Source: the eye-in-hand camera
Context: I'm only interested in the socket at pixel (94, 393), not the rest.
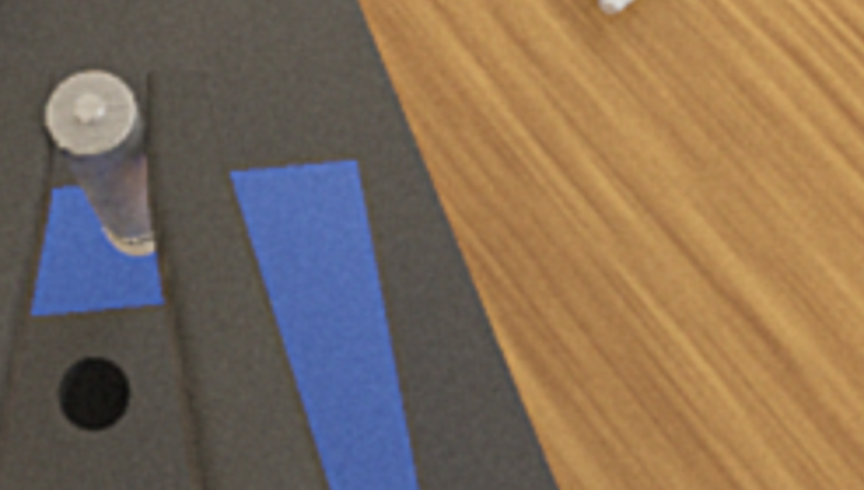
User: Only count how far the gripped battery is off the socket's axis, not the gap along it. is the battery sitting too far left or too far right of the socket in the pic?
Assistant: too far right
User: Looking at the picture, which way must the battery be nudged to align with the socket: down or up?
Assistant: Down
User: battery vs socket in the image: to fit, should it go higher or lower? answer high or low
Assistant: low
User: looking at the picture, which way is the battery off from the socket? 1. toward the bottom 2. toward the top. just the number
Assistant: 2
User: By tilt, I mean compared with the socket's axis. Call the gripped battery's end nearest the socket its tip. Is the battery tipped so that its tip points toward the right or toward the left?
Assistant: Its tip points toward the right.
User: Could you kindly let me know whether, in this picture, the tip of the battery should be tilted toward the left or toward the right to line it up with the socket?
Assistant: The tip should be tilted toward the left.
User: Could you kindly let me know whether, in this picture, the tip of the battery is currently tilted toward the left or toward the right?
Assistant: The tip is tilted toward the right.
